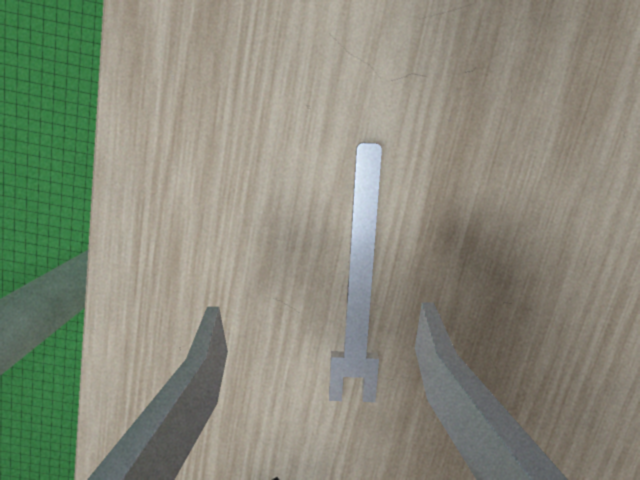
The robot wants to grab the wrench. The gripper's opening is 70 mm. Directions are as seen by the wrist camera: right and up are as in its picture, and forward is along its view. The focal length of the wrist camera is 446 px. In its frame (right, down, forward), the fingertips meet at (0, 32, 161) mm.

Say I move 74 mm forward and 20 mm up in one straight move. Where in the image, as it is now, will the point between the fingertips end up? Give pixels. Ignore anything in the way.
(319, 263)

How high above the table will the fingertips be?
55 mm

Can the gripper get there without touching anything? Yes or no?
Yes
